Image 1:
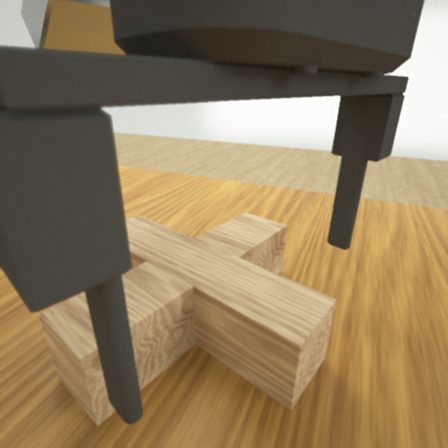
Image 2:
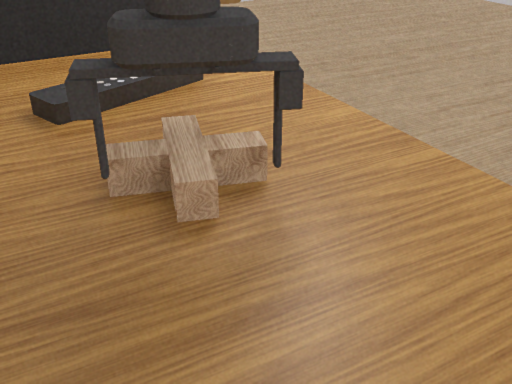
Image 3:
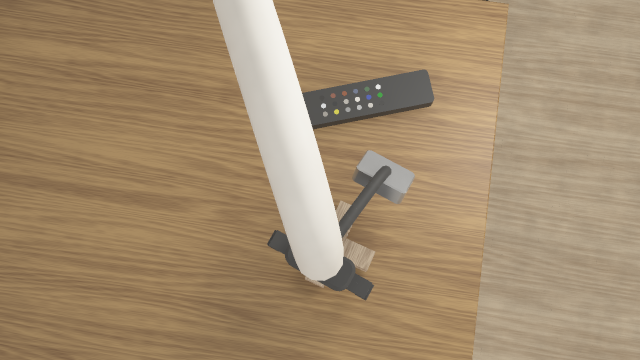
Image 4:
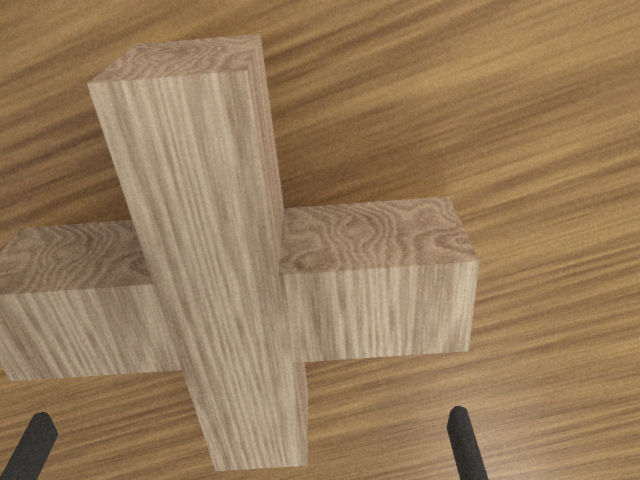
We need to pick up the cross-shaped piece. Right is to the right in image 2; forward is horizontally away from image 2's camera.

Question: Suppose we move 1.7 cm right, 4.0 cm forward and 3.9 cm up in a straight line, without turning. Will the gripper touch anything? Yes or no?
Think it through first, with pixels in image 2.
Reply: Path of the gripper's tip: (193, 170) to (220, 93)
Height above the table: 2.6 cm to 6.5 cm
Nothing is in the way.
Answer: No
